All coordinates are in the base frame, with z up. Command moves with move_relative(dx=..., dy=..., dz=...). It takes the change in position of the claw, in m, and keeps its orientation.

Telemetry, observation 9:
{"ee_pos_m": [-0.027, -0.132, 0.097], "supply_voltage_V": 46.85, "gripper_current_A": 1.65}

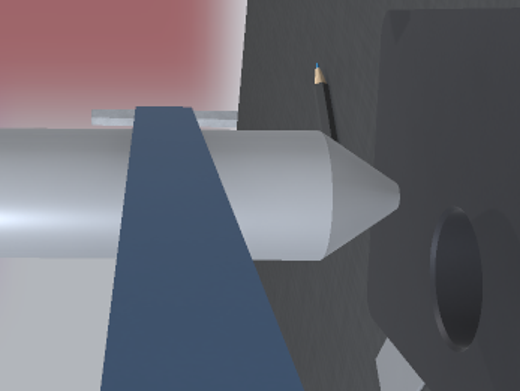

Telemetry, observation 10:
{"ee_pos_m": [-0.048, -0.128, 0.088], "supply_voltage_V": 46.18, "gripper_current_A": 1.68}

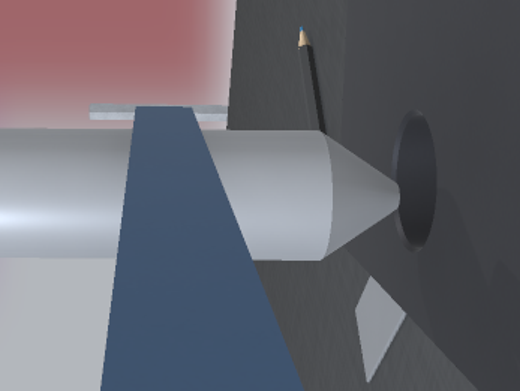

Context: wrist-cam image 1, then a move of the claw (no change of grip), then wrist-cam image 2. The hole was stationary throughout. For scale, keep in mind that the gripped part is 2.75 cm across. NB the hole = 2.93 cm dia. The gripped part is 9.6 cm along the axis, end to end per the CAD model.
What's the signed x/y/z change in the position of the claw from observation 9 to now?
[-0.021, 0.004, -0.009]
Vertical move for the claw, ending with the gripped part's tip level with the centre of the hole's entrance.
move_relative(dx=0.000, dy=0.000, dz=-0.005)
